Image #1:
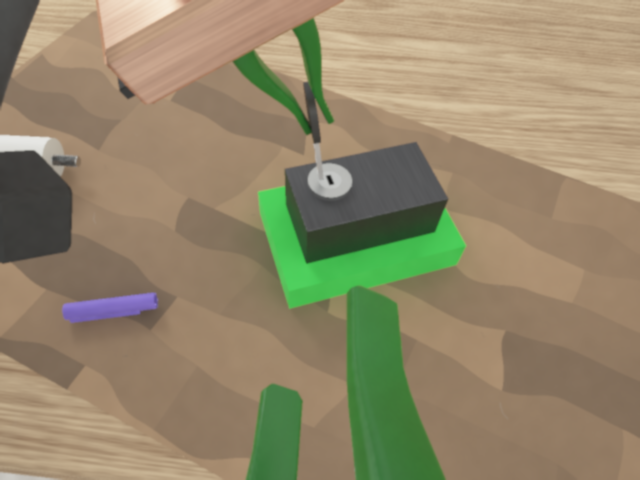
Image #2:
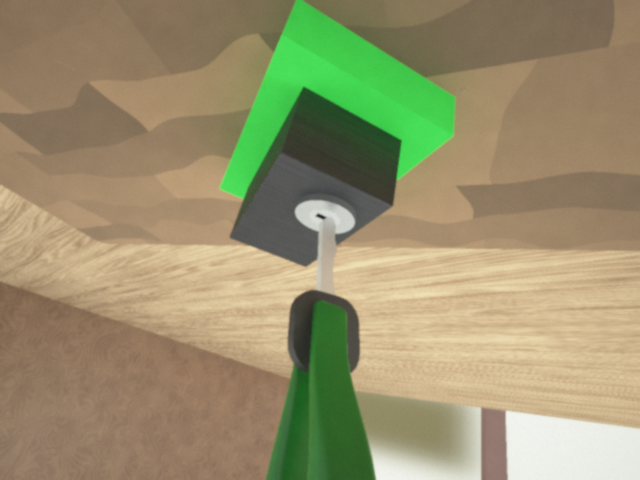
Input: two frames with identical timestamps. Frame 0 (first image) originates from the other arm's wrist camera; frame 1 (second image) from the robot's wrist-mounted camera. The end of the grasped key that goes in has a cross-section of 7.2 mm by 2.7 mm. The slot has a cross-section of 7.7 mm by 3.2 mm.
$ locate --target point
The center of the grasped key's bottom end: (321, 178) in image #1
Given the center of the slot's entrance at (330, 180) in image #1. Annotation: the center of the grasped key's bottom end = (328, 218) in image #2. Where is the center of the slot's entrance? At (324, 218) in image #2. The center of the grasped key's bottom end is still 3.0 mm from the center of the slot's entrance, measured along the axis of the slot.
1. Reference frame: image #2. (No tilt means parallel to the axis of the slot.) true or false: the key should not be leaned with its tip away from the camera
true
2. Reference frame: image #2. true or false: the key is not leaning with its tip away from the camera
false
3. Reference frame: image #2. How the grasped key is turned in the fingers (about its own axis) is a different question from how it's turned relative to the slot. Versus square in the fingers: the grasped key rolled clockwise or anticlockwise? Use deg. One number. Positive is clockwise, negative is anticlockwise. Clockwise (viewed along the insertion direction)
5
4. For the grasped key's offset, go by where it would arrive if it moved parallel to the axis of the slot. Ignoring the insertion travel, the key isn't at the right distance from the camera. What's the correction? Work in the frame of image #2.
Move it farther from the camera.
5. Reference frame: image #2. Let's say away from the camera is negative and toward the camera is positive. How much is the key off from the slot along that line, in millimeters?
+5.4 mm
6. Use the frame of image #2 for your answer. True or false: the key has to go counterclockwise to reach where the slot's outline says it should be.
True.
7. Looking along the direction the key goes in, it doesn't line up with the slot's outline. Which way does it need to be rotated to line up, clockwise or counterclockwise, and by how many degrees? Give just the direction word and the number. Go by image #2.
counterclockwise 8
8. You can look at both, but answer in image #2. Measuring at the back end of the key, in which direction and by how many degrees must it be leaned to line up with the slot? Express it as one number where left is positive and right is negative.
+9°
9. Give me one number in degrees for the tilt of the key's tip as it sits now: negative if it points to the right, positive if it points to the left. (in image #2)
+9°
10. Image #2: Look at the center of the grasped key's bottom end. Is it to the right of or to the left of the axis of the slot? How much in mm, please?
right, 1.7 mm
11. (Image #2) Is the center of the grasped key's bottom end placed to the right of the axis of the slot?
yes
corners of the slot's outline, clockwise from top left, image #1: (325, 175), (330, 174), (334, 184), (329, 185)
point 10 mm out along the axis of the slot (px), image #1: (331, 168)
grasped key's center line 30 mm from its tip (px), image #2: (326, 288)
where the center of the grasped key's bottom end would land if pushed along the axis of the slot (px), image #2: (330, 212)
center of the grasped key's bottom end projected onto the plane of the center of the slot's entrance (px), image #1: (320, 182)
